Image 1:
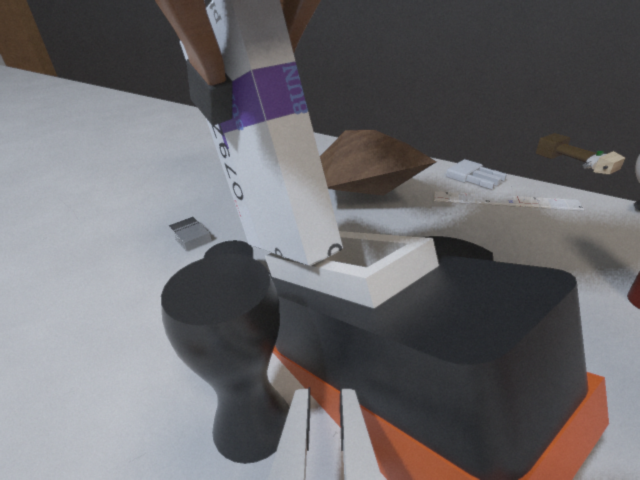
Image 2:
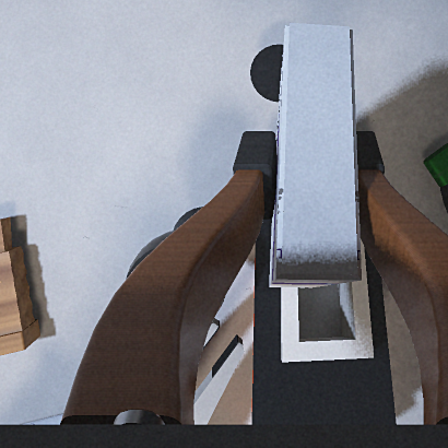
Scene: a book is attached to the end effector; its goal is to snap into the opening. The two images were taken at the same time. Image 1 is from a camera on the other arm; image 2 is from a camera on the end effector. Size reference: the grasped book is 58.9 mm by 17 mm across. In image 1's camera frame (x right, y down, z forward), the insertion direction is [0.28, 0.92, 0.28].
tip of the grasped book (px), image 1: (291, 248)
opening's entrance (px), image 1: (337, 248)
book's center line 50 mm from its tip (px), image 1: (257, 138)
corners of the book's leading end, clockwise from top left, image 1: (251, 245), (276, 234), (340, 251), (310, 266)
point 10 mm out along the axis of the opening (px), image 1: (331, 227)
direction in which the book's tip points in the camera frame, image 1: [0.25, 0.91, 0.32]
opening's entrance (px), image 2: (323, 254)
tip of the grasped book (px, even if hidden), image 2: (292, 213)
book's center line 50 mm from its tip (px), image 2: (301, 186)
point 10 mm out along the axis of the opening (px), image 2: (326, 251)
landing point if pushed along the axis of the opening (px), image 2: (291, 215)
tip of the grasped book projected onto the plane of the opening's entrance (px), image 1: (293, 256)
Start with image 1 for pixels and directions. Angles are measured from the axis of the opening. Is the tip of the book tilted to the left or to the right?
The tip is tilted to the left.
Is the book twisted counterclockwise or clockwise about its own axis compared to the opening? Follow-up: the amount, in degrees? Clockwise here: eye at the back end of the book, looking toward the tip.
clockwise, 2 degrees
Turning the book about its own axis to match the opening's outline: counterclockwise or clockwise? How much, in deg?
counterclockwise, 2 degrees
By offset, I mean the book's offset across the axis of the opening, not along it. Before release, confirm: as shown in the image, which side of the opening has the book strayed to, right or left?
Left
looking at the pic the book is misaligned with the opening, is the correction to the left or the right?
to the right
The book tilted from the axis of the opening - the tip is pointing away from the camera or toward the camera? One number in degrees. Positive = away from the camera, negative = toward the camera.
3
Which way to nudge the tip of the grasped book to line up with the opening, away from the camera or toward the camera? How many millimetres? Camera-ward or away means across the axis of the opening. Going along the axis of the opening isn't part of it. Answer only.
toward, 8 mm
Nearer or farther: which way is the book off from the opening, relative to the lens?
Farther
